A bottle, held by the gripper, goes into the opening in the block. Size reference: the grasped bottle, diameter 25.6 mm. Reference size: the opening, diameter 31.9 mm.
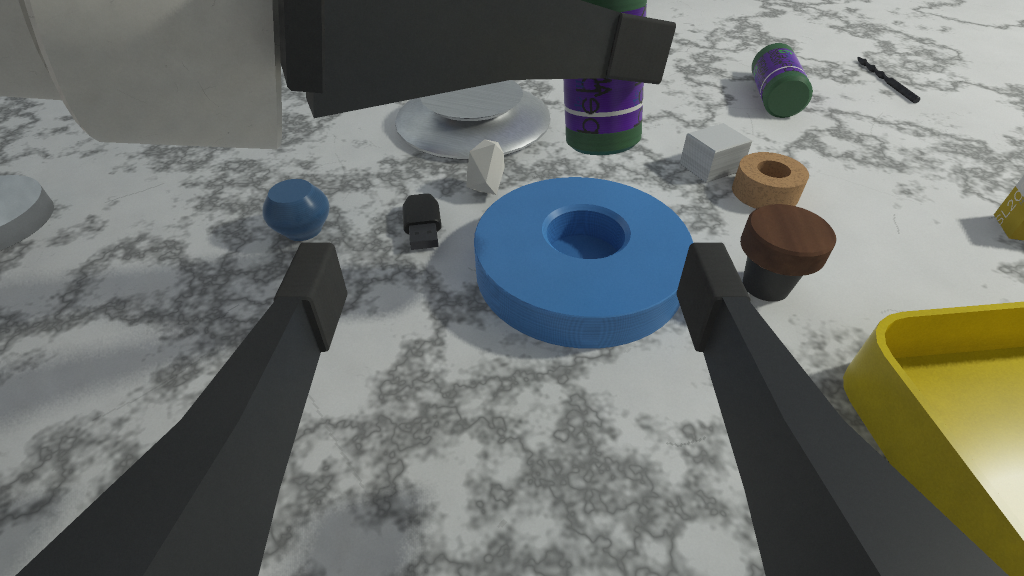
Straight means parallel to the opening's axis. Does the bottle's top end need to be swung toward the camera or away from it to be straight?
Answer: The top end needs to be swung toward the camera.

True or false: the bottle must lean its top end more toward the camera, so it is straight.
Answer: True

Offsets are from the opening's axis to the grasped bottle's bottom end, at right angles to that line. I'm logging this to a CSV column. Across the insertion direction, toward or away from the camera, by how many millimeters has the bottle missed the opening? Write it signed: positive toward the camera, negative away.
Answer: 4.3

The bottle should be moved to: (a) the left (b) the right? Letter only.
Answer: a

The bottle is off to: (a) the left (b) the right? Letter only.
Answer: b

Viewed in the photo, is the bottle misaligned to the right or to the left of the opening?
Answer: Right

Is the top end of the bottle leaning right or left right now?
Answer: Left

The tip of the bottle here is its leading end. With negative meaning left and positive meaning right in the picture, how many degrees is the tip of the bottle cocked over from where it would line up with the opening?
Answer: 7°
